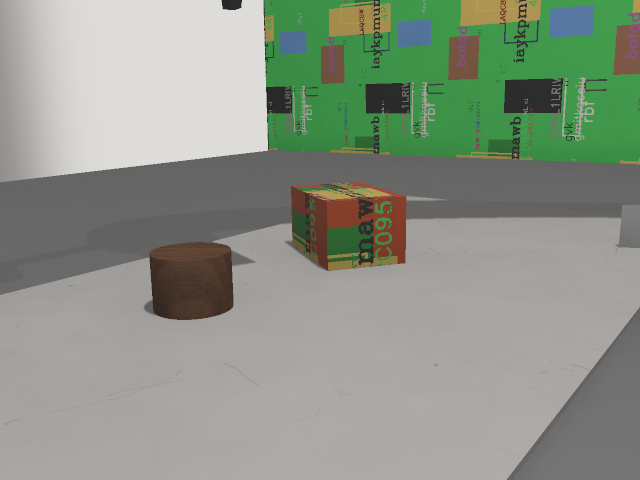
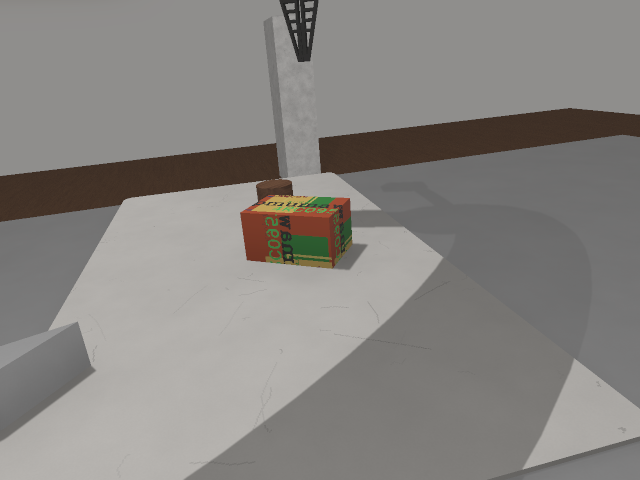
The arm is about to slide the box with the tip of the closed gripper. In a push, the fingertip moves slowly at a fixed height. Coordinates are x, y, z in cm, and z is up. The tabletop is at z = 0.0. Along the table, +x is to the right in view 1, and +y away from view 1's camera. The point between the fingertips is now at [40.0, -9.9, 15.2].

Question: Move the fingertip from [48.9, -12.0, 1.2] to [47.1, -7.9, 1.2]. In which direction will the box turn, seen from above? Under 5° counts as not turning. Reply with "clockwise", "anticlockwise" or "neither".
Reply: neither
